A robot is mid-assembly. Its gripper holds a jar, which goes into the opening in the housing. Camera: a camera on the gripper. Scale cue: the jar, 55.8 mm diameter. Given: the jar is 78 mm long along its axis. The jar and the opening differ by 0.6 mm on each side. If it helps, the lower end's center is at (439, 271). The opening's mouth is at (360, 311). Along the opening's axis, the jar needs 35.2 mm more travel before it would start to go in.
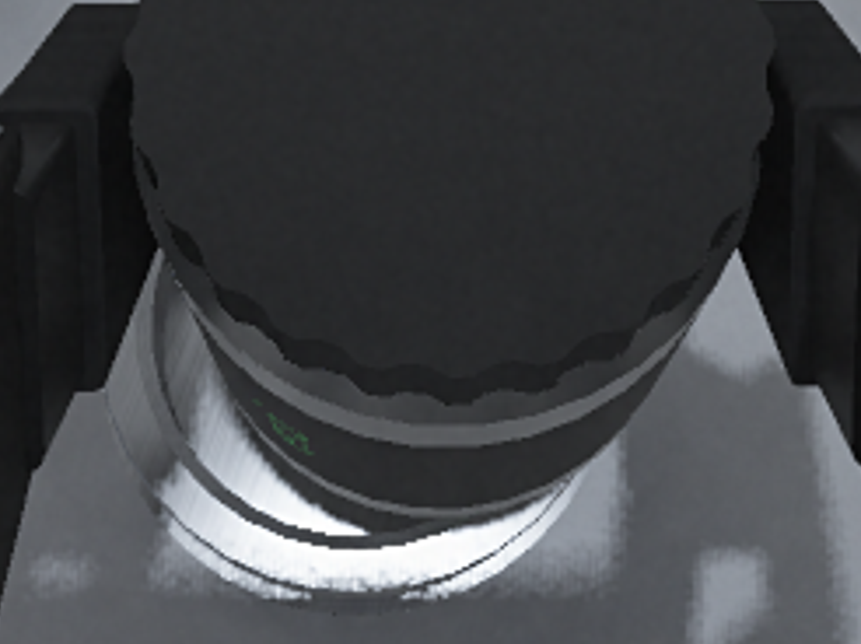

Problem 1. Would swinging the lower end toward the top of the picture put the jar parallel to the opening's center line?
yes
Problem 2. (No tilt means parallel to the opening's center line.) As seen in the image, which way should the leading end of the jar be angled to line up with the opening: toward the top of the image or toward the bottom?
top
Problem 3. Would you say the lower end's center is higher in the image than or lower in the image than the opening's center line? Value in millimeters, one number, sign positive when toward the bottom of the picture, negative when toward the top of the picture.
+1
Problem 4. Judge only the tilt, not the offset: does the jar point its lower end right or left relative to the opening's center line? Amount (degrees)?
right, 1.5°
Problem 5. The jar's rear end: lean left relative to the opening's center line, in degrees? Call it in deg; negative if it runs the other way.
+1.5
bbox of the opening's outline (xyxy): [150, 108, 567, 533]
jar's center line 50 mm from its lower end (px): (445, 145)
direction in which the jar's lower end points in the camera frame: [-0.01, 0.45, 0.89]
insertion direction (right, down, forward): [-0.04, 0.41, 0.91]
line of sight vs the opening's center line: 9.6°
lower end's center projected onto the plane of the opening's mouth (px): (429, 320)
